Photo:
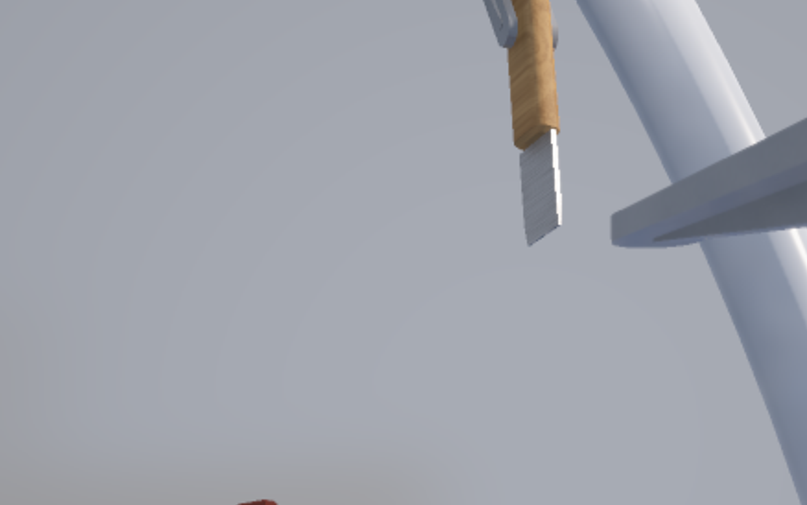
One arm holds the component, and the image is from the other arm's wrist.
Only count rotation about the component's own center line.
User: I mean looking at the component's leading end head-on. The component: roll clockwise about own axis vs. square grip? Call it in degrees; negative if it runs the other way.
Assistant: 10
